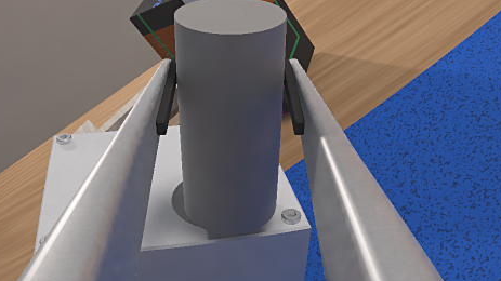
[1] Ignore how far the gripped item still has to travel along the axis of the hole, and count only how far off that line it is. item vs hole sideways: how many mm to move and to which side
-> 4.5 mm, left

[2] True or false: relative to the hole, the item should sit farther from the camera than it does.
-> True

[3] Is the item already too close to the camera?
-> Yes

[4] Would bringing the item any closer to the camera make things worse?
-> Yes
